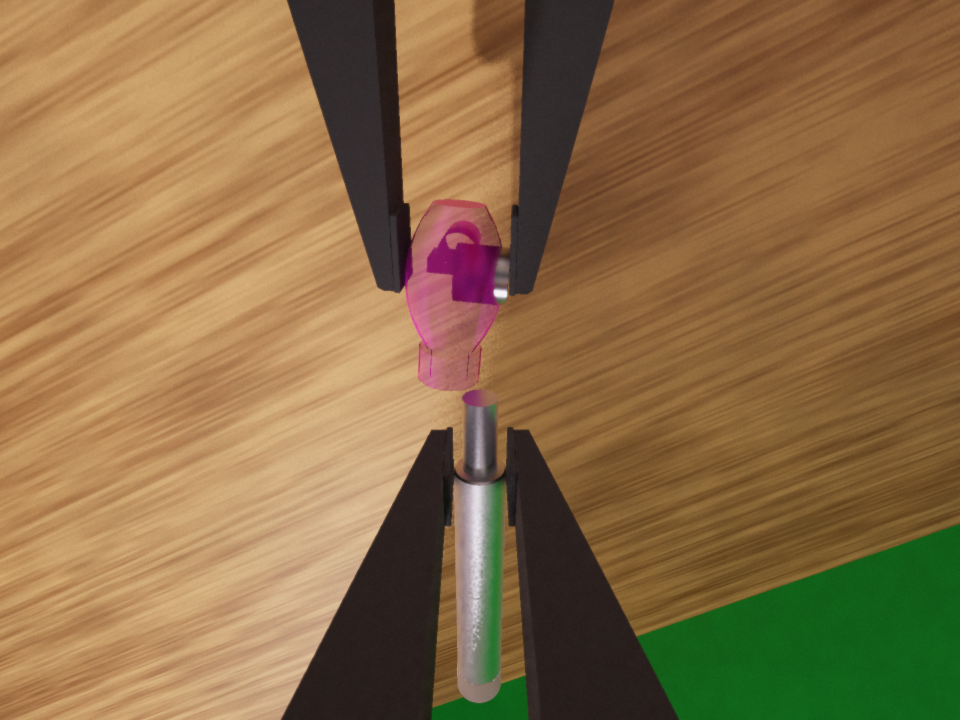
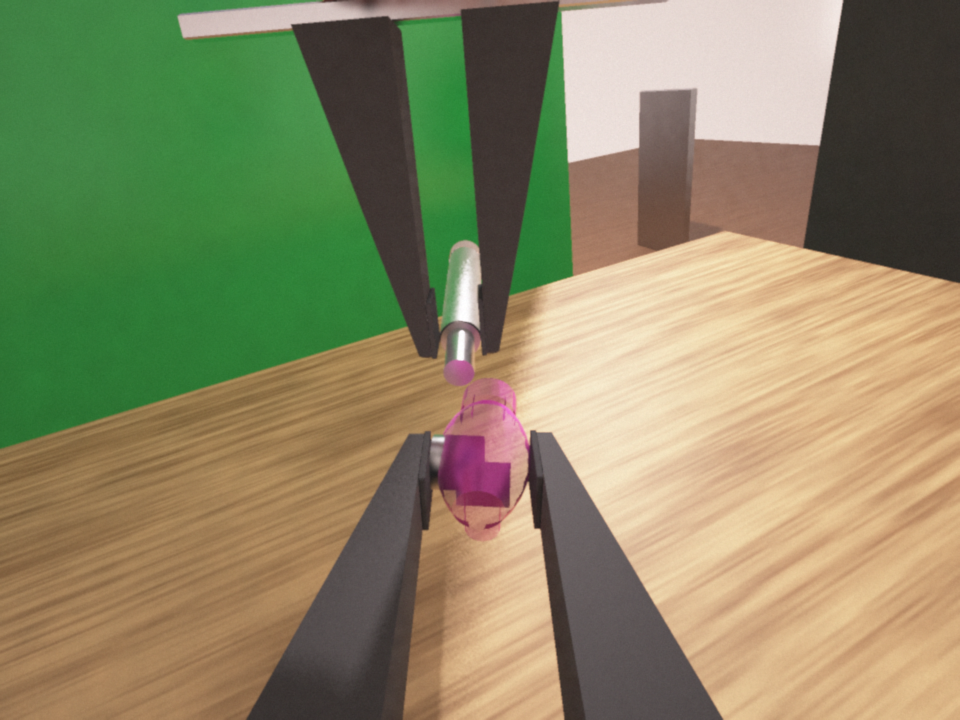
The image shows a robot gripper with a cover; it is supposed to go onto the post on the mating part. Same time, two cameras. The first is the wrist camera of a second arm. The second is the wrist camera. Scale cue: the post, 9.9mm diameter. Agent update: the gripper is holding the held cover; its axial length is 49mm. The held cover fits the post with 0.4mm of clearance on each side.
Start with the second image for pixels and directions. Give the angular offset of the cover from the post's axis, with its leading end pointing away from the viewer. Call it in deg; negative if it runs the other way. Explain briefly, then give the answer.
If it were straight, the cover would be seen about 34° from end-on
It's seen about 35° from end-on
Its back end leans 35 - 34 = 1° away from the viewer, so its leading end points toward the viewer
Answer: -1
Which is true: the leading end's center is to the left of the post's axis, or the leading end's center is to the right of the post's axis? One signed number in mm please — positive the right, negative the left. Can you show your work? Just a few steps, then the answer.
Leading end at (489, 400), post at (458, 372)
Gap along the axis ≈ 0.8 mm
Pushed straight on, it lands at (489, 398)
Its miss has a component of 30.8 px to the right
Scale that way ≈ 3.08 px/mm
Offset = 30.8 / 3.08 = 10.0 mm
Answer: 10.0
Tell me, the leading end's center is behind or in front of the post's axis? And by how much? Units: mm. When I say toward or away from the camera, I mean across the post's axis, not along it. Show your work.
The second image: leading end at (489, 400), post at (458, 372)
The first image: leading end at (448, 377), post at (480, 397)
Let g be the gap along the axis, d the offset away from the second image's camera, and s the offset to the right in the second image
s ≈ 10.0 mm
In the second image it looks 8.3 mm out along the axis: 0.51 g + 0.86 d - 0.05 s = 8.3
In the first image it looks 5.8 mm out along the axis: 0.88 g + 0.48 d + 0.04 s = 5.8
Solving: g = 0.8 mm, d = 9.7 mm
Answer: Behind, 9.7 mm
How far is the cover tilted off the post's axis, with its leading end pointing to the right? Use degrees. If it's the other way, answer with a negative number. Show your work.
Leading end at (489, 400)
30 mm back along its center line: (483, 461)
If it were straight, that would be at (491, 459)
The difference has a component of 8.2 px to the left
At about 3.57 px/mm, that's 8.2 / 3.57 = 2.3 mm
Its back end leans asin(2.3 / 30) = 4° that way, so its leading end points to the right
Answer: 4
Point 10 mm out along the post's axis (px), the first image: (480, 364)
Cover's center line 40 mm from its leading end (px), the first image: (457, 238)
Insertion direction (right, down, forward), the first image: [0.00, 0.91, 0.42]
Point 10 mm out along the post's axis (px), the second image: (457, 389)
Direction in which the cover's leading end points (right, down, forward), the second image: [0.07, -0.50, 0.86]
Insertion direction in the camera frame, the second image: [-0.01, -0.49, 0.87]
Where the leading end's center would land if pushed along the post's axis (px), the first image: (448, 380)
